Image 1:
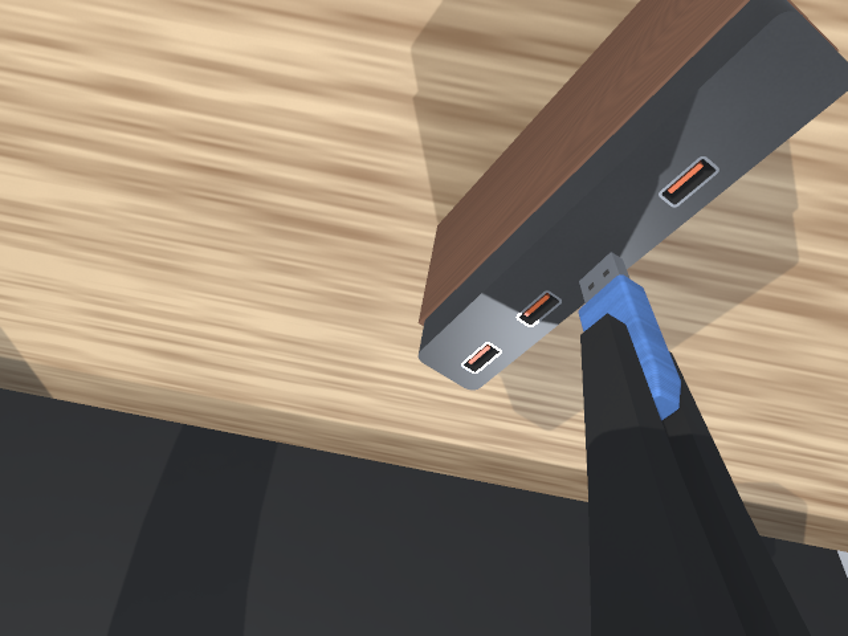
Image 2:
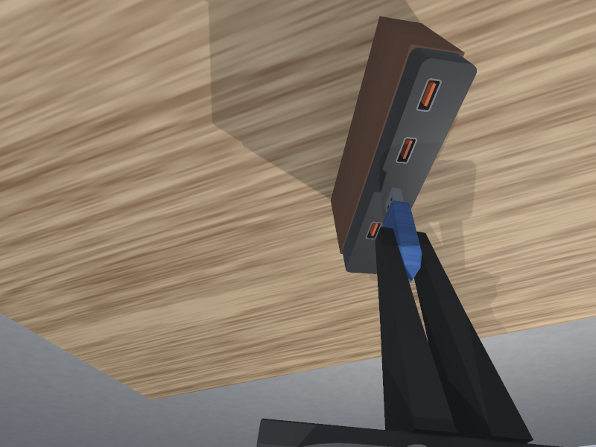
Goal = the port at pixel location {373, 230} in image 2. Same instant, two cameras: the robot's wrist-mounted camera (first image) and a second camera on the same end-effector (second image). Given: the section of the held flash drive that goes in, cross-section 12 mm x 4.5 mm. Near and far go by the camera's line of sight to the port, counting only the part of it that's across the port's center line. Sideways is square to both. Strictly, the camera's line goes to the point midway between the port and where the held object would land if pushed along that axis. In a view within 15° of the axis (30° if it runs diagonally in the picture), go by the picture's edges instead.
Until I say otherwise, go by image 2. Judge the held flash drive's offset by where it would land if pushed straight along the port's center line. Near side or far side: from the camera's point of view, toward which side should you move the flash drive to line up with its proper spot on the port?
Far side
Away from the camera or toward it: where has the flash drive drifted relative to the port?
Toward it
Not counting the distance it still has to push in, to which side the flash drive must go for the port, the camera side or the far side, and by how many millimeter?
To the far side, 25.1 mm.
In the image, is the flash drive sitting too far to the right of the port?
Yes
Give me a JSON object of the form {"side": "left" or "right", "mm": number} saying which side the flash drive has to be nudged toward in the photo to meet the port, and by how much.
{"side": "left", "mm": 15.8}
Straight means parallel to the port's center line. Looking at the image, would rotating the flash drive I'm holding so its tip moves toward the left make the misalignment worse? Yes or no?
No
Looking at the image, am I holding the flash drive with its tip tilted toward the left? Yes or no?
No
